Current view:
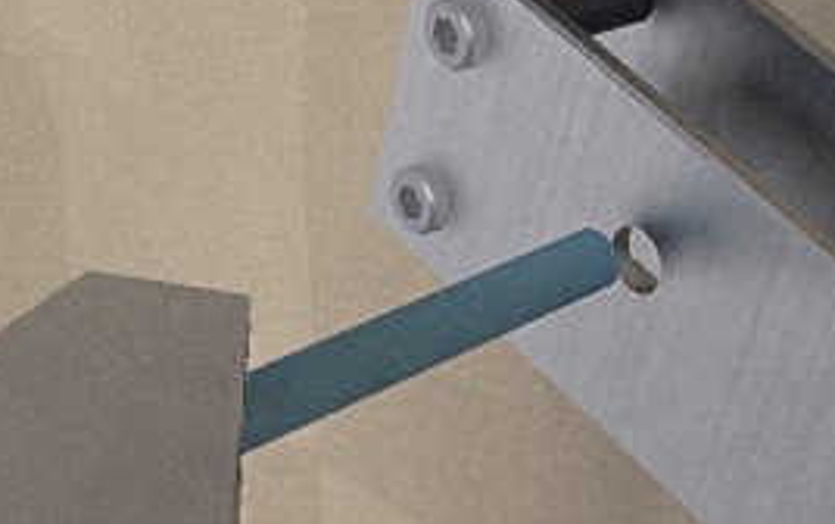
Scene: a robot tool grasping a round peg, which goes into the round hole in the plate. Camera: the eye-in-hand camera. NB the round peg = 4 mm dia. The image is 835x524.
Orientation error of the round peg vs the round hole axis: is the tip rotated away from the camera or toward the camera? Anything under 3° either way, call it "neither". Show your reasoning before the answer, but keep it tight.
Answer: If it were straight, the round peg would be seen about 52° from end-on
It's seen about 47° from end-on
Its rear end leans 52 - 47 = 5° toward the camera, so its tip points away from the camera
Answer: Away
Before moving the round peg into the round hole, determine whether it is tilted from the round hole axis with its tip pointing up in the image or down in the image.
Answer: Up
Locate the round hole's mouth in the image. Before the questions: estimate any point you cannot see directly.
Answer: [636, 260]
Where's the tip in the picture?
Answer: [600, 255]
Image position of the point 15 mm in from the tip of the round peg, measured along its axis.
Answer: [430, 330]
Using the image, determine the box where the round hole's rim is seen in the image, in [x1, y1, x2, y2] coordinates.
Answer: [611, 225, 661, 294]
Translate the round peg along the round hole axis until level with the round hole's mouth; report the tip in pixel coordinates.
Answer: [620, 248]
